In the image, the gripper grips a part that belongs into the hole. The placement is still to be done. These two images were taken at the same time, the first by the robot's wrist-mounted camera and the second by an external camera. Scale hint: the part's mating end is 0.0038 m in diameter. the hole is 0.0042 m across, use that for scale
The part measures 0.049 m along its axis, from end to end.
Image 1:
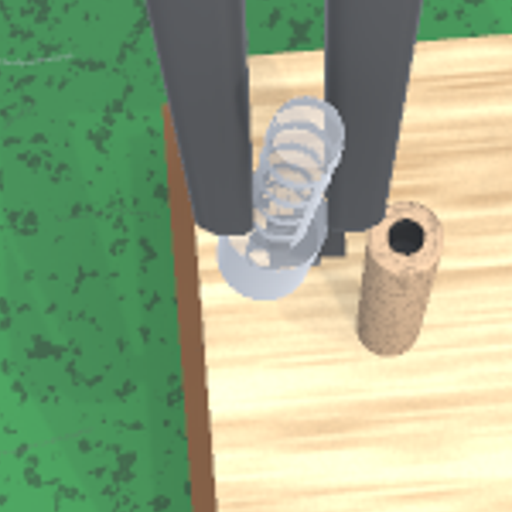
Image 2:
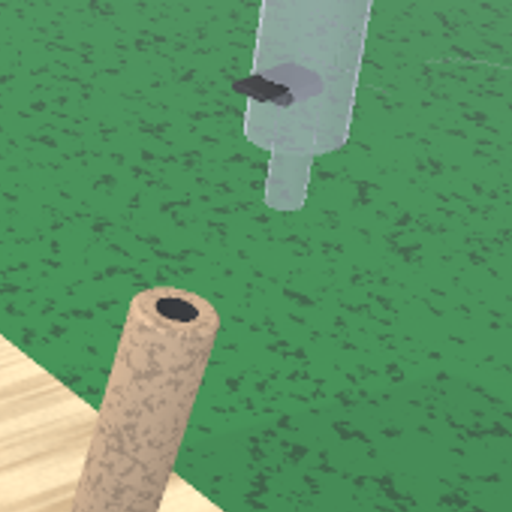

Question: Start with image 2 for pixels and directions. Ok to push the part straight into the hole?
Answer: Not yet. Tilt the part's back end 9° right, pivoting on its tip. Move the part 0.007 m left and 0.016 m toward the camera. Then slide it straight in.
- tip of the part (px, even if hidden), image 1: (258, 268)
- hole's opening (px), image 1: (406, 236)
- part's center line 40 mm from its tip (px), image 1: (295, 165)
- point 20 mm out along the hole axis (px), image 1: (419, 168)
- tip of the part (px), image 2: (283, 202)
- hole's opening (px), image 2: (176, 309)
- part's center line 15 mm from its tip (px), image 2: (307, 55)
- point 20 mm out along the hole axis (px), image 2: (236, 116)
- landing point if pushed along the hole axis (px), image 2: (267, 251)
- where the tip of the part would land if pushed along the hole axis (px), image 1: (259, 284)
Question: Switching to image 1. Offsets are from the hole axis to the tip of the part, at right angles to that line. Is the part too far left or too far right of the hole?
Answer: left
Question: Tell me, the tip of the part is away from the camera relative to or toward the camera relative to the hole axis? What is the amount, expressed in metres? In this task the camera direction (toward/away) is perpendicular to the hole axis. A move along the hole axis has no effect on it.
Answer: toward, 0.006 m
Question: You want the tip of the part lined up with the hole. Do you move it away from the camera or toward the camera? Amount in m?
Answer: away, 0.006 m
